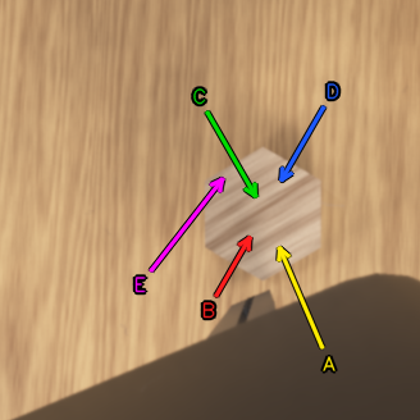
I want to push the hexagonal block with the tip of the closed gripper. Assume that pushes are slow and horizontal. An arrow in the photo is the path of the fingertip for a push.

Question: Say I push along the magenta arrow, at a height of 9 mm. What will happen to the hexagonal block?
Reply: It slides, and turns clockwise by about 25° (seen from above).
